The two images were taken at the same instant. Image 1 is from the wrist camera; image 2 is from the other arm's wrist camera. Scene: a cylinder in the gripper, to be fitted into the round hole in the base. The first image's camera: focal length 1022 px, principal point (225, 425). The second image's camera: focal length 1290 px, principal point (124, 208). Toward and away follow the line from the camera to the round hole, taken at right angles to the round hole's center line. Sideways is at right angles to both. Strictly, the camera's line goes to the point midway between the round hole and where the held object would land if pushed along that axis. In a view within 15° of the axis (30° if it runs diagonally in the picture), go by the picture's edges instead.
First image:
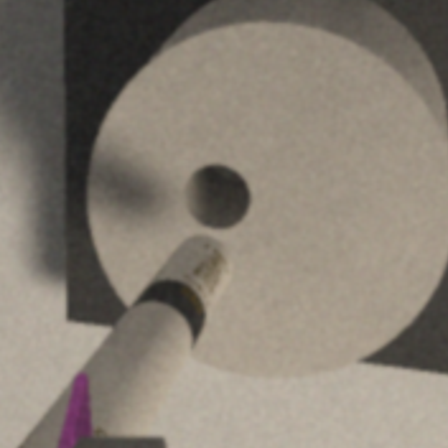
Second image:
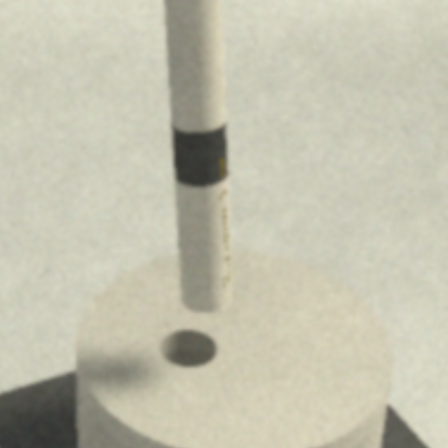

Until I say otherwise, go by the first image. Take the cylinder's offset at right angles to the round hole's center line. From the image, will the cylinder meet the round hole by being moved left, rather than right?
Yes
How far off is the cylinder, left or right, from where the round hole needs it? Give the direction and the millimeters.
2 mm right
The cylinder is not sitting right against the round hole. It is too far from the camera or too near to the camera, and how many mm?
Too far from the camera, by 4 mm.
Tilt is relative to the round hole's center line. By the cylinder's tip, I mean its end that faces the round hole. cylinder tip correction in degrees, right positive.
-3
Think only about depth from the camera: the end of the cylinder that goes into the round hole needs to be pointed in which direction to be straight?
Toward the camera
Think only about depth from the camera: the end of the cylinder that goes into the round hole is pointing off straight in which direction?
Away from the camera
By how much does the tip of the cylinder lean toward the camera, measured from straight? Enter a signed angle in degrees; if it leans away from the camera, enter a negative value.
-8°
